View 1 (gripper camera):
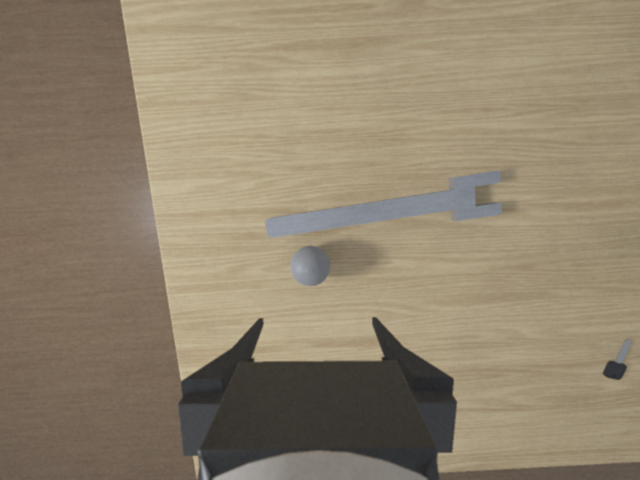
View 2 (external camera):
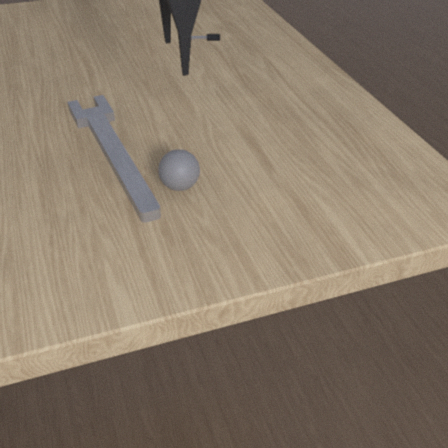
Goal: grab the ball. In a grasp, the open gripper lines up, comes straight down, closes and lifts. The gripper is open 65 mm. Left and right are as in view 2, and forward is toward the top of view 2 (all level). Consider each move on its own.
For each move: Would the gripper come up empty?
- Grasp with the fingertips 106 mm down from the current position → No
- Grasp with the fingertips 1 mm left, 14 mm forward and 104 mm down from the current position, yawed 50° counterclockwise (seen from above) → Yes
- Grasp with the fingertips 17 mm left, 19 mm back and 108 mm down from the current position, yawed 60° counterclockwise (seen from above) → Yes
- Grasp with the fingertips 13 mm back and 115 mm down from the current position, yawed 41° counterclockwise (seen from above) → No
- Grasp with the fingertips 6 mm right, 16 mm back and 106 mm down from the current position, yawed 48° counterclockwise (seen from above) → No
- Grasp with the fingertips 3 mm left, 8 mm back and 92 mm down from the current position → Yes
